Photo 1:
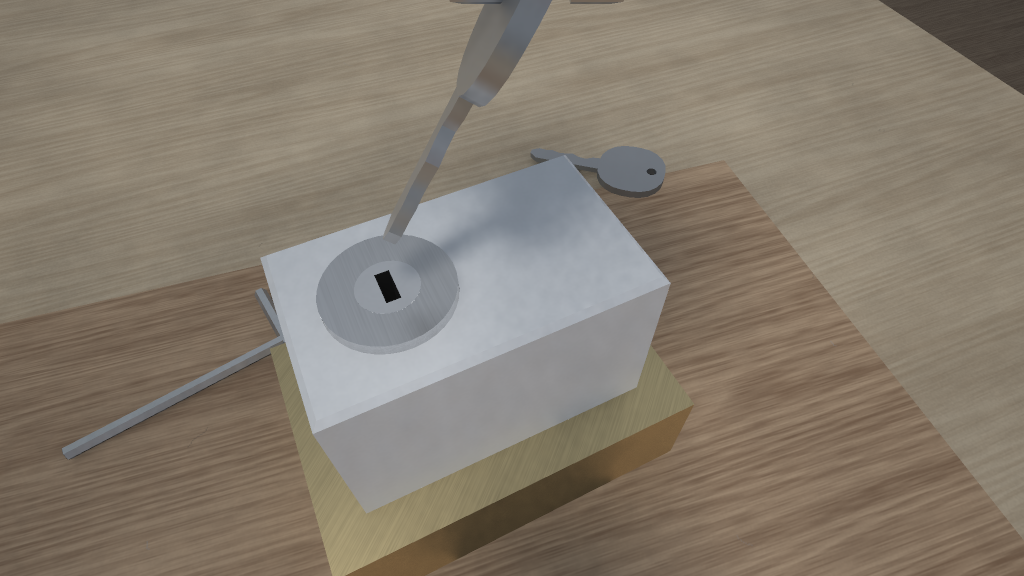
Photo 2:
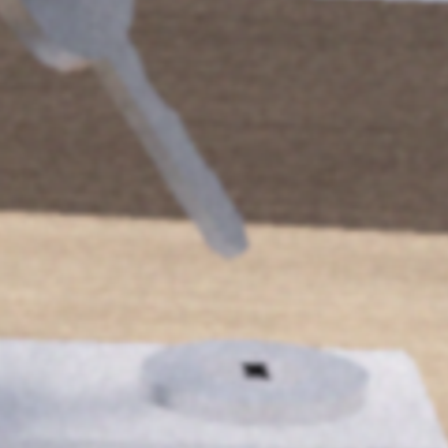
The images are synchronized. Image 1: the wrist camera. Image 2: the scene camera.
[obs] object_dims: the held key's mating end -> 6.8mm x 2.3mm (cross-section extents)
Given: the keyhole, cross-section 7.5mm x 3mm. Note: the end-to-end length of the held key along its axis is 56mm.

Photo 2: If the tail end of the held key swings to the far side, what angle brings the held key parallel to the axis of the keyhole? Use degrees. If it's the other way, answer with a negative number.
5
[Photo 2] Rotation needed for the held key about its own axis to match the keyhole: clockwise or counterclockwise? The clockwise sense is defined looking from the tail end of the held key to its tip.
counterclockwise
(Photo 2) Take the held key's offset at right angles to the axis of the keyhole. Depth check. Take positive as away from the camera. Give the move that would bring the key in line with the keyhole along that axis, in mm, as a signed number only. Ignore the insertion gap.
-1.1
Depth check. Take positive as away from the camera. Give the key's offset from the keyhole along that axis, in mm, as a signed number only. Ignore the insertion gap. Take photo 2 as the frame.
+1.1
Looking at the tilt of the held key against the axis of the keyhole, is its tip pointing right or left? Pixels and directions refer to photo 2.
right
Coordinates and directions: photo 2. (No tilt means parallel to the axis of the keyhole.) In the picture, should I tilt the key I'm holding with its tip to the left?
Yes
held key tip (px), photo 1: (389, 238)
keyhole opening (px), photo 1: (387, 286)
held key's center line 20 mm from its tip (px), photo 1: (439, 142)
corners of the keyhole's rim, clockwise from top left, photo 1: (374, 275), (388, 270), (401, 297), (386, 303)
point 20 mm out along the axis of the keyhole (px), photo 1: (366, 212)
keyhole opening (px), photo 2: (255, 371)
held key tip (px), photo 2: (239, 252)
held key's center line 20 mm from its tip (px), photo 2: (149, 112)
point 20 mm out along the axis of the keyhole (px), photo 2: (264, 203)
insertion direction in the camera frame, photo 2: [-0.05, 0.99, 0.09]
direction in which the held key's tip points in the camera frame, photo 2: [0.53, 0.84, 0.13]
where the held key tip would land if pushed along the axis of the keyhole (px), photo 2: (233, 367)
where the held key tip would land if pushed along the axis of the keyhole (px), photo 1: (402, 286)
